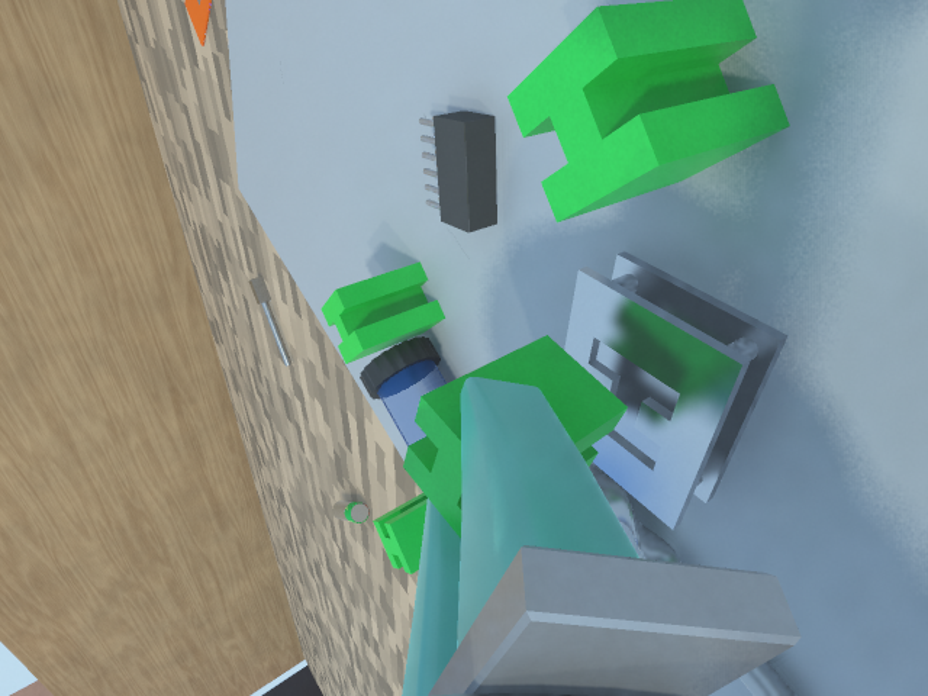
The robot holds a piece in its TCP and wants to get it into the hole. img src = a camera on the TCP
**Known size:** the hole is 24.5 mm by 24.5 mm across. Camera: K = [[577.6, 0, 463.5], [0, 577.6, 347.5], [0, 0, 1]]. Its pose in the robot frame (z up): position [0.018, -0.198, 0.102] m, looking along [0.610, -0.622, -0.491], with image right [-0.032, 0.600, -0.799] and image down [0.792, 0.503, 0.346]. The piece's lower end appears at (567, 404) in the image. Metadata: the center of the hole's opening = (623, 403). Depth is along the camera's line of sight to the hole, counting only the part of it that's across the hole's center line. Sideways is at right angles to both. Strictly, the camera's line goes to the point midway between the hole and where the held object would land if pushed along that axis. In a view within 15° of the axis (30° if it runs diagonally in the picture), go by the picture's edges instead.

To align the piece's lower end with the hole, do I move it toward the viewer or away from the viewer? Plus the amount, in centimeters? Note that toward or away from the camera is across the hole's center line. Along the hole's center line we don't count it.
0.2 cm toward
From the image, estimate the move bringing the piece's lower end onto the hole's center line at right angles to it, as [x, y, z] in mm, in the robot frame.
[1.4, 6.6, 0.0]
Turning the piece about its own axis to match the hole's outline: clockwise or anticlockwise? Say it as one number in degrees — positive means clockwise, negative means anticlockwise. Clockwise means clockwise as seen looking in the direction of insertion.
-12
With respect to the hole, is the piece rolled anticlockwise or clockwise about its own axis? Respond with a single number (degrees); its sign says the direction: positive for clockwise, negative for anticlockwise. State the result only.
12
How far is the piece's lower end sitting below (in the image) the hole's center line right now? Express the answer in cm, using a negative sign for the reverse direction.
-0.6
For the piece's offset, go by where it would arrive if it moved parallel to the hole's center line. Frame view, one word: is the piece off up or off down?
up
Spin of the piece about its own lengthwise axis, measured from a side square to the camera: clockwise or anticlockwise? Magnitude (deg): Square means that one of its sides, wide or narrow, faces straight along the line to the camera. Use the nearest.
21° anticlockwise
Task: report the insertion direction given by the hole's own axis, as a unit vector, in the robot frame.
[0.00, 0.00, -1.00]
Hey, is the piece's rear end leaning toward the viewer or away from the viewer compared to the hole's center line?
Toward
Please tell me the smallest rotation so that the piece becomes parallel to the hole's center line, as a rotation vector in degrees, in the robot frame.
[5, 4, 0]
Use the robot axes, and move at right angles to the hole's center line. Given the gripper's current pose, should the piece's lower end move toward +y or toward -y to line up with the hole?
+y
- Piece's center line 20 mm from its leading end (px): (506, 441)
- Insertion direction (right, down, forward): [0.80, -0.35, 0.49]
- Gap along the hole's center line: 1.2 cm
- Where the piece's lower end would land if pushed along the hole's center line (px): (603, 384)
